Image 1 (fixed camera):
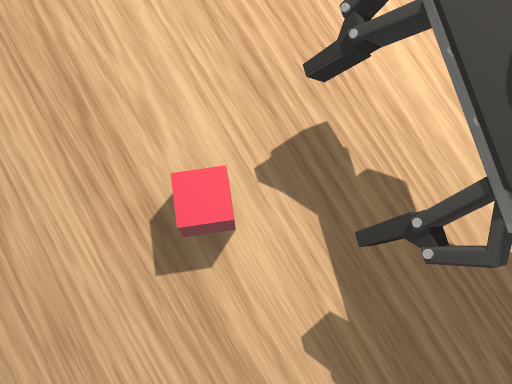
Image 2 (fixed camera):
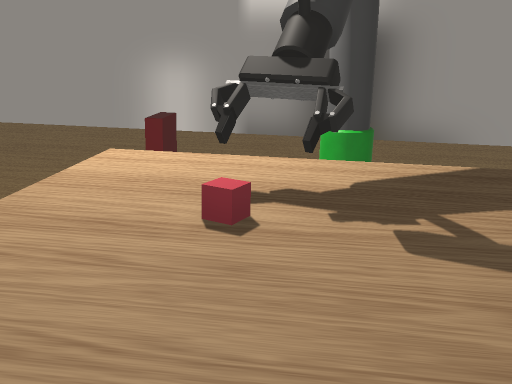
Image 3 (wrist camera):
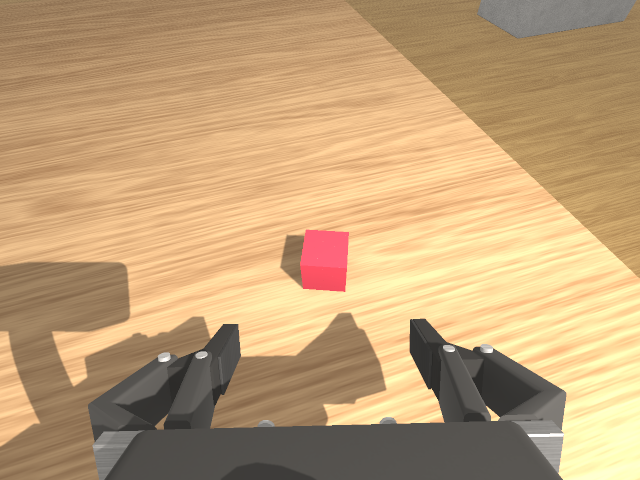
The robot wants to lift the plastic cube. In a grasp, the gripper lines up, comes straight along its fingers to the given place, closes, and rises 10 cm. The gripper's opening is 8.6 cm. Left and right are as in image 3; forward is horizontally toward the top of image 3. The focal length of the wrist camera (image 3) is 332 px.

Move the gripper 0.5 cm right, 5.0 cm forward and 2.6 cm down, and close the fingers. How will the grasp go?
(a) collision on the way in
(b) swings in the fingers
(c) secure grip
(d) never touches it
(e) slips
d

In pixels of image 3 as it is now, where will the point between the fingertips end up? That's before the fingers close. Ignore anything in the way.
[331, 279]

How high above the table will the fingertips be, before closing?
3.2 cm
